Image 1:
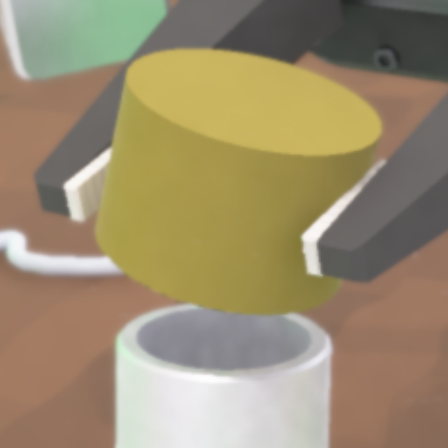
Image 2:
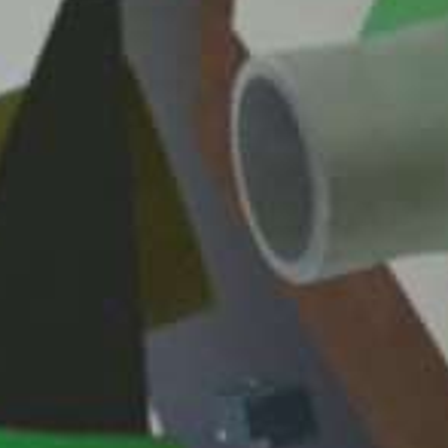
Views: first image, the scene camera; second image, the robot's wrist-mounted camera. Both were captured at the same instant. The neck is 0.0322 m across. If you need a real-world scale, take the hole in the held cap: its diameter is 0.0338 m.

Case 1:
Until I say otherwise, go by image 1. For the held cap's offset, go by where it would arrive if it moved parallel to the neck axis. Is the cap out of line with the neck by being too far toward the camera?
Yes

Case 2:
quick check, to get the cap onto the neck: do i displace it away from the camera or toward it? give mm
away from the camera, 2.3 mm

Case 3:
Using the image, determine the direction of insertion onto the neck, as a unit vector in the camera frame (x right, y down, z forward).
[0.00, 0.96, 0.27]

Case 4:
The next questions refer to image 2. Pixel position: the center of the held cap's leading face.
[167, 179]

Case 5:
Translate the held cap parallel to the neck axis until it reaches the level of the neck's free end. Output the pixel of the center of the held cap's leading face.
[264, 160]

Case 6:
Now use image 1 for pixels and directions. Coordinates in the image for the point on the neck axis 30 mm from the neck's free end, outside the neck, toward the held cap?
[225, 144]

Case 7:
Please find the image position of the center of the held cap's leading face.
[218, 253]

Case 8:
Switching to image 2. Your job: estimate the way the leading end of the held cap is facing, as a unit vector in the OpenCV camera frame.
[0.94, -0.34, 0.06]

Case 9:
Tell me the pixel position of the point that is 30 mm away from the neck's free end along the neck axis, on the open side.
[55, 212]

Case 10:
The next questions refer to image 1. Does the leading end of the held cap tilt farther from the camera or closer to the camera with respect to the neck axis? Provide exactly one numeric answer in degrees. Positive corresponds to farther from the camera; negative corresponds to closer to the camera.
+7.6

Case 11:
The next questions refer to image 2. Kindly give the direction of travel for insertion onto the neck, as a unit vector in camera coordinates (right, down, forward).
[0.95, -0.18, 0.24]

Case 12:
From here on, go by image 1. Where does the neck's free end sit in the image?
[223, 337]

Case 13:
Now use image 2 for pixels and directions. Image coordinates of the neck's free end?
[271, 170]

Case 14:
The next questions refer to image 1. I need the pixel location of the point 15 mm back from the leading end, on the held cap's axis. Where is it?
[239, 161]

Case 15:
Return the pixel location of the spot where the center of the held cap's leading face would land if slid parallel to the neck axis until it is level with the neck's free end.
[217, 342]
